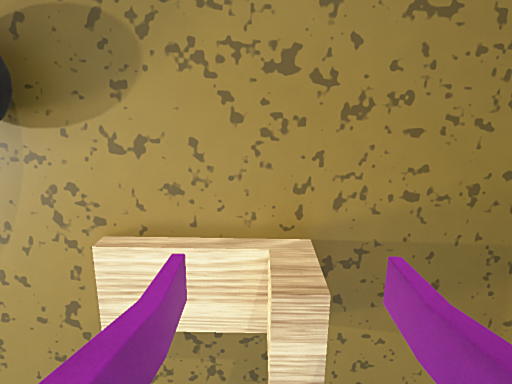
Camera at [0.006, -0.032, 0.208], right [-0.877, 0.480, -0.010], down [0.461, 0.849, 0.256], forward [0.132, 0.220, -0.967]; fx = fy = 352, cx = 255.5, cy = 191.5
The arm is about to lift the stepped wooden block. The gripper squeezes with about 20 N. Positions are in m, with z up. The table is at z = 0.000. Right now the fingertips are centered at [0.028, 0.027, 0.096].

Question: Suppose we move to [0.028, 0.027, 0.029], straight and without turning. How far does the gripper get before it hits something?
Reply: All the way
